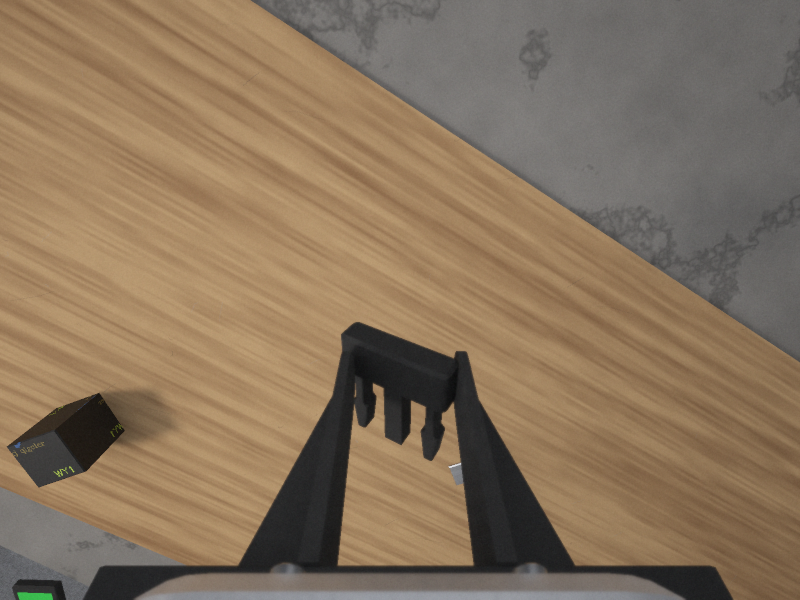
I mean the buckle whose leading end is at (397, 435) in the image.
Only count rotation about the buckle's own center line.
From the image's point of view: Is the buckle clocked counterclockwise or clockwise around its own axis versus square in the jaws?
clockwise
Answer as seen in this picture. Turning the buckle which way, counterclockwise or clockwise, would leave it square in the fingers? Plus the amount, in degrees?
counterclockwise, 31°
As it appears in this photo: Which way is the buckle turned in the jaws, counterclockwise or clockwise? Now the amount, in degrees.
clockwise, 31°
